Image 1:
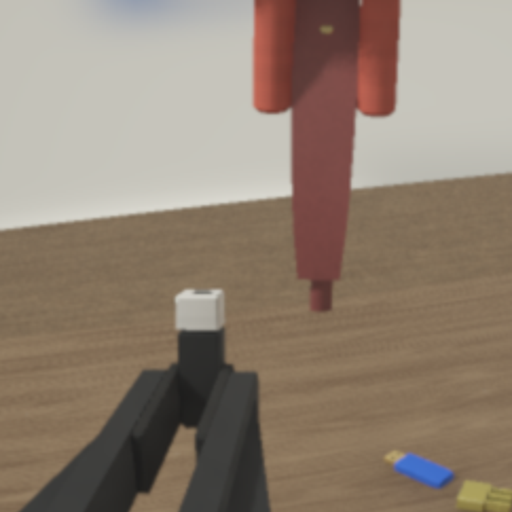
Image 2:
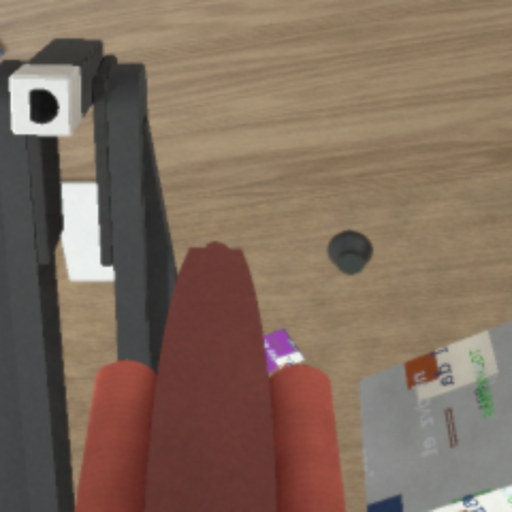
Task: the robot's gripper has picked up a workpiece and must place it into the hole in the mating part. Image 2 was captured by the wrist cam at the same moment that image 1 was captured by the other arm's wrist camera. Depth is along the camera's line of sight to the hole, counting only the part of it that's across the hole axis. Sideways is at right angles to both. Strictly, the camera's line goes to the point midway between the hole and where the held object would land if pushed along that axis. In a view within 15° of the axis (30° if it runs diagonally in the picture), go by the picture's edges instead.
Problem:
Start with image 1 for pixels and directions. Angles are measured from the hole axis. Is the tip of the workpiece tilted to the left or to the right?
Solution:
The tip is tilted to the left.
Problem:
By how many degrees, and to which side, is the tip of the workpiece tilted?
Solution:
2° to the left
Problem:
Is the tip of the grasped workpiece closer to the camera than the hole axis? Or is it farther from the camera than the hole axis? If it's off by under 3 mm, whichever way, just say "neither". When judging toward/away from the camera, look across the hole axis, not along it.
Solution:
Closer
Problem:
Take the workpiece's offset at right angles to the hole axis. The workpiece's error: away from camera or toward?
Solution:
Toward the camera.
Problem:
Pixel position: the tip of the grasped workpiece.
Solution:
(318, 309)
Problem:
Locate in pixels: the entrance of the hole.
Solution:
(200, 292)
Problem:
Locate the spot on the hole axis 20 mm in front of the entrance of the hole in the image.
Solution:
(199, 177)
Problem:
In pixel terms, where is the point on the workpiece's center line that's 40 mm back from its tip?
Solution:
(327, 41)
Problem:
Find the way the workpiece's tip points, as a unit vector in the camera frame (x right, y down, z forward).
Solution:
[-0.03, 1.00, 0.06]
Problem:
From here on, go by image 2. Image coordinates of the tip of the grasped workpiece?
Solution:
(215, 256)
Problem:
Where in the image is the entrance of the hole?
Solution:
(40, 106)
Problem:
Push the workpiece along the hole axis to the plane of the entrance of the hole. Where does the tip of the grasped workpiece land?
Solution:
(215, 255)
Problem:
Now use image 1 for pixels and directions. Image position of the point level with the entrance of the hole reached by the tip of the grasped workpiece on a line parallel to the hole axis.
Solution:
(318, 311)
